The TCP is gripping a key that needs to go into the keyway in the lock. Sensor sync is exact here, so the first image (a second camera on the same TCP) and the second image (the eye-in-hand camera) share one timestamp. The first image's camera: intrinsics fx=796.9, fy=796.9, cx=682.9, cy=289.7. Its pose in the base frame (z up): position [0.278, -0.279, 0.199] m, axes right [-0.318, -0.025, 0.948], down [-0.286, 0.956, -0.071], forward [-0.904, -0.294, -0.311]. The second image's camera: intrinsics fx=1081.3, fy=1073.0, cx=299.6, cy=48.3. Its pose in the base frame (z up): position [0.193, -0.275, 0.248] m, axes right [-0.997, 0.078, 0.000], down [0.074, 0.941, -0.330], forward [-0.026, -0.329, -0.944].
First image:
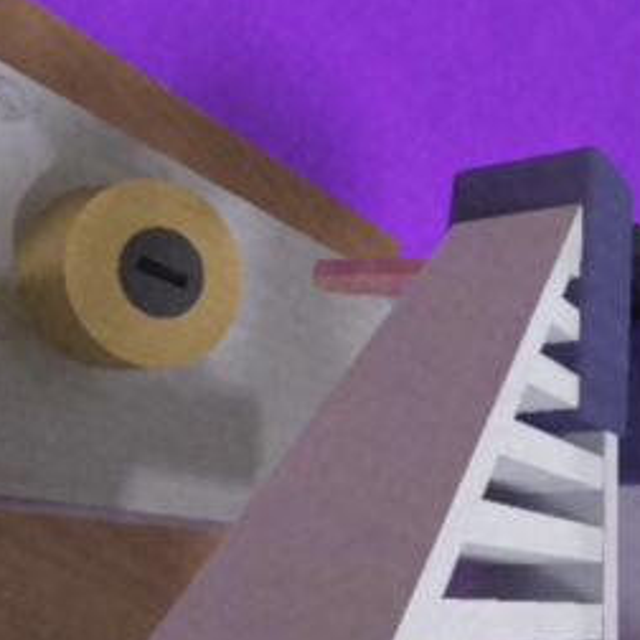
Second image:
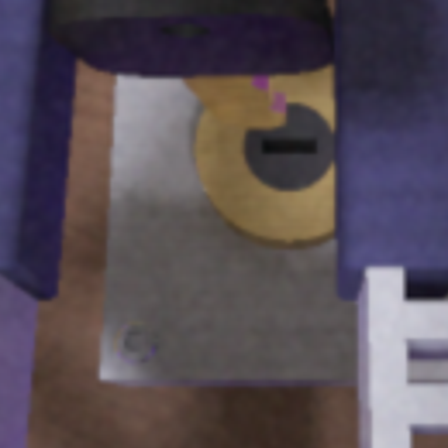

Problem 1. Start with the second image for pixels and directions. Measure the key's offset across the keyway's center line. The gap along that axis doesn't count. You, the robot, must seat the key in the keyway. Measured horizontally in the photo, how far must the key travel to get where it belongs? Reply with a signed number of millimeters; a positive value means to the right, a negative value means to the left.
+3.3 mm

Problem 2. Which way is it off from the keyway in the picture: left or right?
Left

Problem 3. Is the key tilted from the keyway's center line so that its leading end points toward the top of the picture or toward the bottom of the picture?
up

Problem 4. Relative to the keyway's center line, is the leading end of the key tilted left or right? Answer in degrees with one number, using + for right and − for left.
5

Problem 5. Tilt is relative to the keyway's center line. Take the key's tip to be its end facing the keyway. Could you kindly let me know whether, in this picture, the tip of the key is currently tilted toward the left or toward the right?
The tip is tilted toward the right.

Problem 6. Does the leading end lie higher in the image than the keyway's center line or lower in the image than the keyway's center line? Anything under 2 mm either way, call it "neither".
lower

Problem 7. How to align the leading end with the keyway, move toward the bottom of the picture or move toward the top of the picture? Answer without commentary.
up
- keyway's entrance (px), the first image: (163,272)
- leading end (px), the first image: (323,280)
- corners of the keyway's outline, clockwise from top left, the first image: (139,254), (189,275), (185,290), (135,269)
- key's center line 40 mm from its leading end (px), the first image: (571,276)
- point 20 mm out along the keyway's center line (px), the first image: (263,262)
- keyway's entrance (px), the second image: (289,146)
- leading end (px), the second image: (260,119)
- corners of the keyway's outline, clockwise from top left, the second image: (261,138), (317,138), (317,154), (261,154)
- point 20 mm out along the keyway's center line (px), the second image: (288,111)
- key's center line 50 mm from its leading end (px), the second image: (187,13)
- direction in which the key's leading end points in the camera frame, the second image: [0.08, 0.23, 0.97]
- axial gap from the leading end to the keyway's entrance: 35.4 mm
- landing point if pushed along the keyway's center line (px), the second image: (268,180)
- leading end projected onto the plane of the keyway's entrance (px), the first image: (133,297)
